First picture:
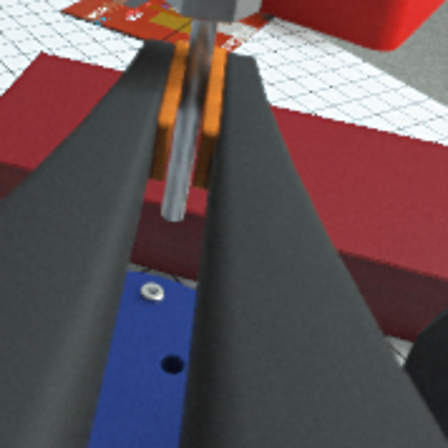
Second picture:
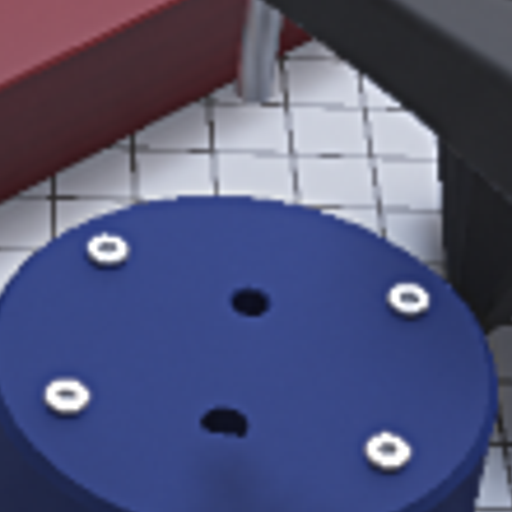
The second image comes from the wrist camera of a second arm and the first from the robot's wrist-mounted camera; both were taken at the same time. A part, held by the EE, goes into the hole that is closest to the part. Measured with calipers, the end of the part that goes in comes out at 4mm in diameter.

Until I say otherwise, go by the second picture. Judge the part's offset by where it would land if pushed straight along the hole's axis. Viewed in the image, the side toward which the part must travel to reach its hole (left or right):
Right

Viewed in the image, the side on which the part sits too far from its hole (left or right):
Left

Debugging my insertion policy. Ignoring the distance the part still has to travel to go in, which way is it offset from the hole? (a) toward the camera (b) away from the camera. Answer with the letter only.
a
